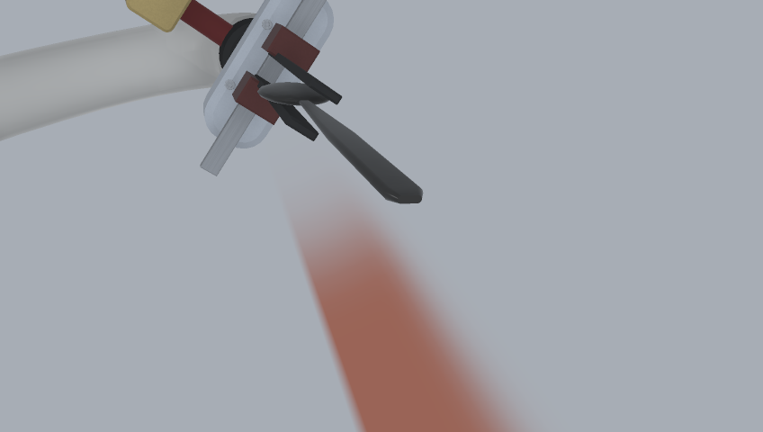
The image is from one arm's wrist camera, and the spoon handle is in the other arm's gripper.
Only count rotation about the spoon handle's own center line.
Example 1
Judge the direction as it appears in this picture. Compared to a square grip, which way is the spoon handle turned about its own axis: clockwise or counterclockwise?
Counterclockwise

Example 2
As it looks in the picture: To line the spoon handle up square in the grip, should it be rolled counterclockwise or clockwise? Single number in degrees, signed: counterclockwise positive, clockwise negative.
-32
